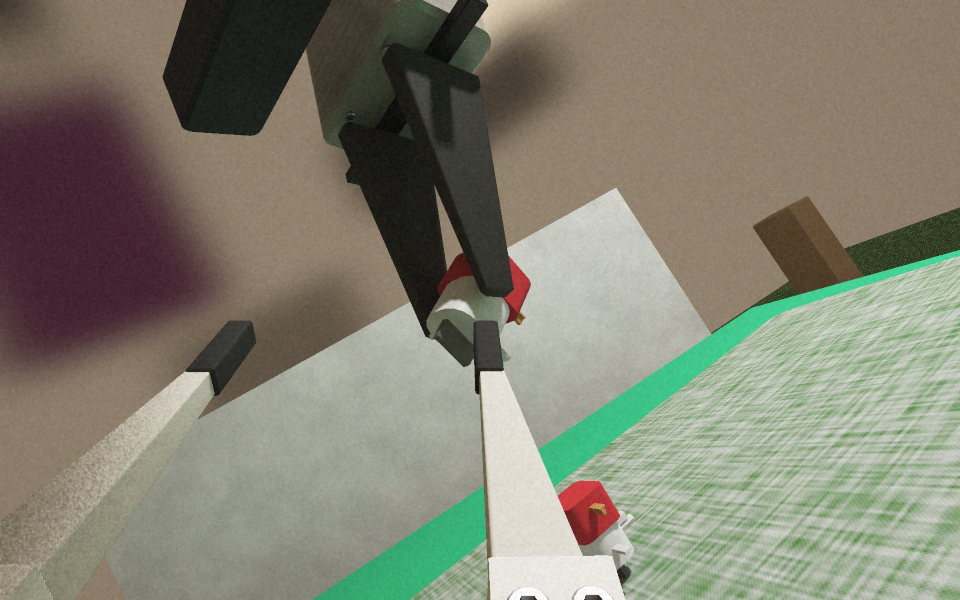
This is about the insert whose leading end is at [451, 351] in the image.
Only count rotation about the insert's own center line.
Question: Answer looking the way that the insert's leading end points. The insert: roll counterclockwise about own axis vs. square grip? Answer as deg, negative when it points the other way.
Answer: 11
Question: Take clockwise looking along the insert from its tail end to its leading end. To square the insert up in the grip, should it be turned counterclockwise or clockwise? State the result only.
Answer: Clockwise
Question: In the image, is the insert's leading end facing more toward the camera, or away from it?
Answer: Toward
